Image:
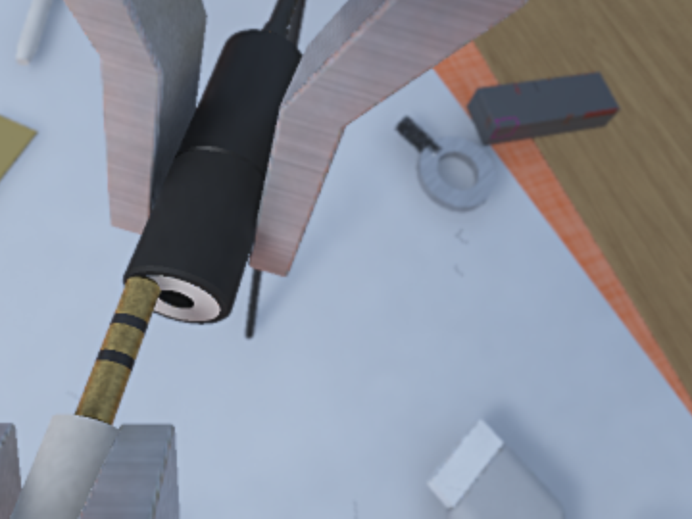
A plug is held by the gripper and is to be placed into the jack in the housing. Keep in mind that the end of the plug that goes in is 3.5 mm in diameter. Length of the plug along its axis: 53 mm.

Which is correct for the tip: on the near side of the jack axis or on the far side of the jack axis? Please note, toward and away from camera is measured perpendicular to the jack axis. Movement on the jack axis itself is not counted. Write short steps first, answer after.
Tip at [145, 281], jack at [176, 299]
Gap along the axis ≈ 0.2 mm
Pushed straight in, it lands at [146, 279]
Its miss has a component of 9.0 px to the near side
Scale that way ≈ 4.07 px/mm
Offset = 9.0 / 4.07 = 2.2 mm
Final answer: Near side
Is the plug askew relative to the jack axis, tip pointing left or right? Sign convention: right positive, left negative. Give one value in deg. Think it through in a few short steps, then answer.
Tip at [145, 281]
10 mm back along its center line: [107, 382]
If it were straight, that would be at [104, 380]
The difference has a component of 3.0 px right
At about 11.01 px/mm, that's 3.0 / 11.01 = 0.3 mm
Its rear end leans asin(0.3 / 10) = 2° that way, so its tip points left
Final answer: -2
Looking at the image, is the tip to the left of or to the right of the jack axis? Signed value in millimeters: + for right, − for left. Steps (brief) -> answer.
Tip at [145, 281], jack at [176, 299]
Gap along the axis ≈ 0.2 mm
Pushed straight in, it lands at [146, 279]
Its miss has a component of 34.8 px left
Scale that way ≈ 9.81 px/mm
Offset = 34.8 / 9.81 = 3.5 mm
Final answer: -3.5
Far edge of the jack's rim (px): [172, 306]
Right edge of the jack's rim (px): [194, 305]
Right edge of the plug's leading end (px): [157, 284]
